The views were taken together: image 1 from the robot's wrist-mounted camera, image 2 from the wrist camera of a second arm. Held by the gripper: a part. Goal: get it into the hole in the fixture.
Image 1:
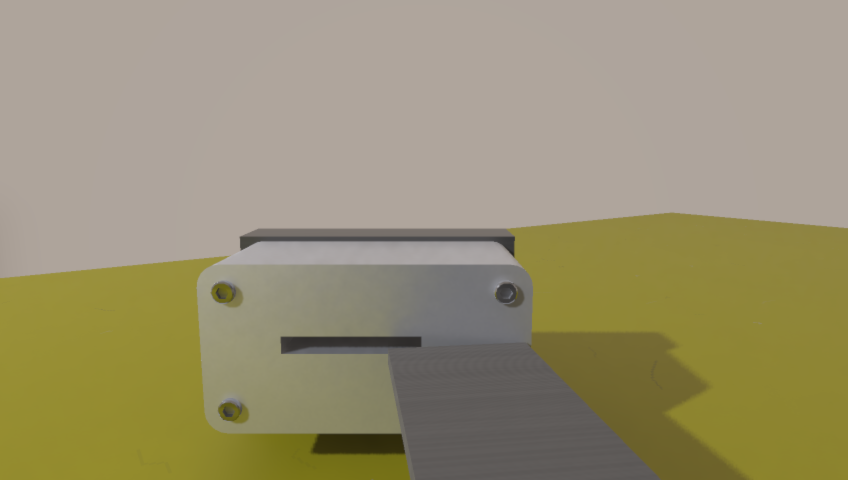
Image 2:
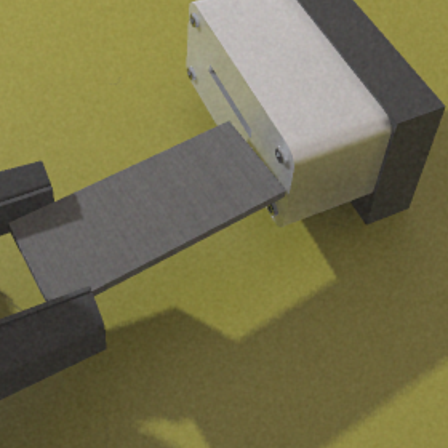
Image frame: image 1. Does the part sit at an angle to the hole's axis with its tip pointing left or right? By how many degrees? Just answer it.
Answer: 7.6° left

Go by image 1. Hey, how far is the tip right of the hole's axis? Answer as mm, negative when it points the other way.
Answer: 21.4

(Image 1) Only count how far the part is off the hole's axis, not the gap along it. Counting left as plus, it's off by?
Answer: -21.4 mm

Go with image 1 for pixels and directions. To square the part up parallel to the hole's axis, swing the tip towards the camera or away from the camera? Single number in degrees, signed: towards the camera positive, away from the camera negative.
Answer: 1.4

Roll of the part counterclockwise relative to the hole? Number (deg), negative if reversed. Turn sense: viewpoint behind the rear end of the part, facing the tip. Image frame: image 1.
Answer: 0.0
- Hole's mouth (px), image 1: [351, 345]
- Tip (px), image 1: [457, 352]
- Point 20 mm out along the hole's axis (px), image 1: [335, 385]
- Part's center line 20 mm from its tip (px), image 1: [481, 393]
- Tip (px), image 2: [256, 157]
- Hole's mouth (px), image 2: [229, 99]
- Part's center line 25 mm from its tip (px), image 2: [181, 194]
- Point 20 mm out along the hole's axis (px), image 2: [168, 119]
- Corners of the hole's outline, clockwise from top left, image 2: [209, 63], [251, 130], [250, 138], [208, 71]
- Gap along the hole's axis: 2.0 mm
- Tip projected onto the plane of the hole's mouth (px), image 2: [262, 155]
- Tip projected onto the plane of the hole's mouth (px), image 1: [457, 348]
